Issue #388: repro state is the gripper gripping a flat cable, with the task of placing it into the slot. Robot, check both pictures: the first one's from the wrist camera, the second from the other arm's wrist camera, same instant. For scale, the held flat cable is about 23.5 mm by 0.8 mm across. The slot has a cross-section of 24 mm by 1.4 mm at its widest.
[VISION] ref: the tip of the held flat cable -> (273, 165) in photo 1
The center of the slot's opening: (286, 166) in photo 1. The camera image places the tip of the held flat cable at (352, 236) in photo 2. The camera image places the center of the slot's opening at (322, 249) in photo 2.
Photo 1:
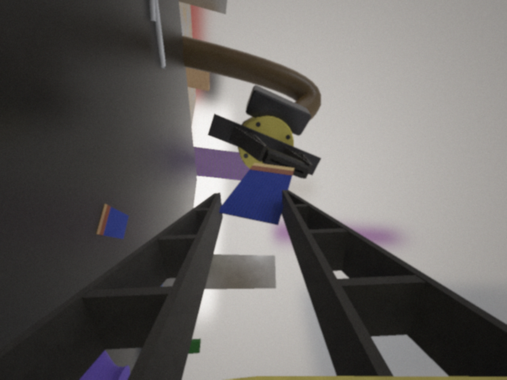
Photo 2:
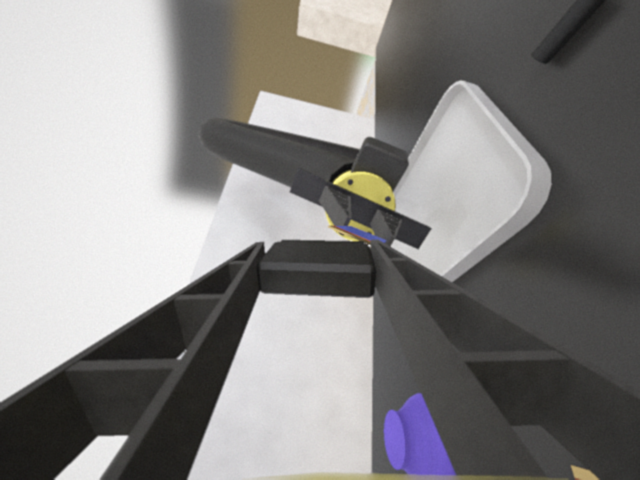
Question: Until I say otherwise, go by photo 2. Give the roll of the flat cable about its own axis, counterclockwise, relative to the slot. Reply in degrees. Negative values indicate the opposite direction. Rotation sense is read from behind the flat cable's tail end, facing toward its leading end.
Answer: 19

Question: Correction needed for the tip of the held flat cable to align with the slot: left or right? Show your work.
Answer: Leading end at (352, 236), slot at (322, 249)
Gap along the axis ≈ 15.7 mm
Pushed straight in, it lands at (354, 251)
Its miss has a component of 32.0 px right
Scale that way ≈ 2.8 px/mm
Offset = 32.0 / 2.8 = 11.4 mm
Answer: left

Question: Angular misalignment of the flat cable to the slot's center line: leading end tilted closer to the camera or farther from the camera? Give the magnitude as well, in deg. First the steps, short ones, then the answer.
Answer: Leading end at (352, 236)
50 mm back along its center line: (368, 233)
If it were straight, that would be at (350, 210)
The difference has a component of 20.7 px farther from the camera
At about 1.59 px/mm, that's 20.7 / 1.59 = 13.0 mm
Its tail end leans asin(13.0 / 50) = 15° that way, so its leading end points closer to the camera
Answer: 15° closer

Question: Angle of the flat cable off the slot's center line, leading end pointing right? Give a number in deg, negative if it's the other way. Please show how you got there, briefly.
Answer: Leading end at (352, 236)
50 mm back along its center line: (368, 233)
If it were straight, that would be at (350, 210)
The difference has a component of 19.5 px right
At about 1.65 px/mm, that's 19.5 / 1.65 = 11.8 mm
Its tail end leans asin(11.8 / 50) = 14° that way, so its leading end points left
Answer: -14

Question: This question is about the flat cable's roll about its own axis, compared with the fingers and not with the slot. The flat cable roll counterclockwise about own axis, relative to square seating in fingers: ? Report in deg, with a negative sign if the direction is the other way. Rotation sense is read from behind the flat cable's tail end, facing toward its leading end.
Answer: -3
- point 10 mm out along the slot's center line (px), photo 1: (289, 170)
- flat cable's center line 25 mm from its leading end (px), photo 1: (263, 185)
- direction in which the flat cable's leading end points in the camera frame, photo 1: [0.29, -0.48, 0.83]
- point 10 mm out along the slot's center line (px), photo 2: (324, 240)
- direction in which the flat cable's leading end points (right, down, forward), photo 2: [-0.31, 0.06, -0.95]
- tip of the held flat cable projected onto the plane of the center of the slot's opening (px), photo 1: (270, 160)

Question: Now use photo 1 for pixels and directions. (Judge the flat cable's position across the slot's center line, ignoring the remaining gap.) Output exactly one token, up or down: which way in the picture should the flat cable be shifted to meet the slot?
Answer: down

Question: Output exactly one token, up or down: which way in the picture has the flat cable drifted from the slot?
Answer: up
